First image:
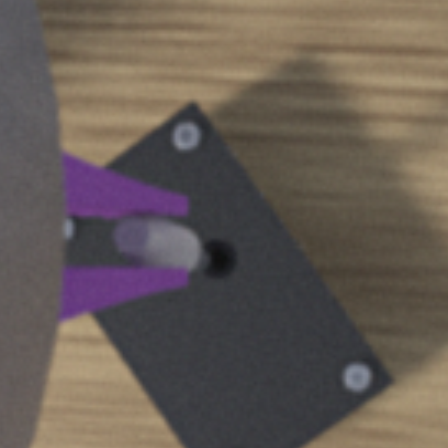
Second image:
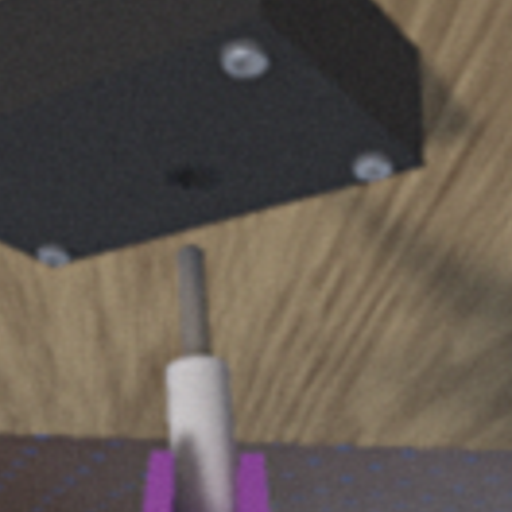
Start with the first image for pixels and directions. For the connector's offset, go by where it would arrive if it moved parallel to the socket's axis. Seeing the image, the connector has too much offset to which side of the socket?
The left
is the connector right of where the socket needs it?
no
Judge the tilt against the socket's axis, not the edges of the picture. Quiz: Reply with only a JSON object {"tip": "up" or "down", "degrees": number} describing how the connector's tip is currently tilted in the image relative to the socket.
{"tip": "down", "degrees": 5}
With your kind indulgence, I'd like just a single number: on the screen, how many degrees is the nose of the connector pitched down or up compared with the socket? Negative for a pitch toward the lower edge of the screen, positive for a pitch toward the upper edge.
-5°
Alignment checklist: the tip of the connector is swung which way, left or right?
right
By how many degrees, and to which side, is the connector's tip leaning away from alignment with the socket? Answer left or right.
6 degrees, right
